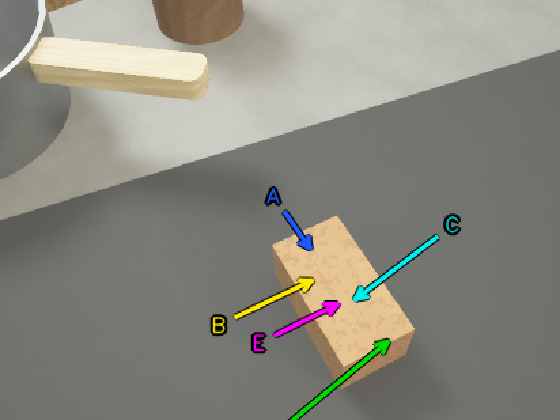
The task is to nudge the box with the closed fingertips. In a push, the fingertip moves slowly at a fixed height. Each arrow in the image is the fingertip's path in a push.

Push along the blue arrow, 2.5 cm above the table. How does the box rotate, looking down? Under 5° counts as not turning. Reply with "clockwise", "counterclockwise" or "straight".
straight
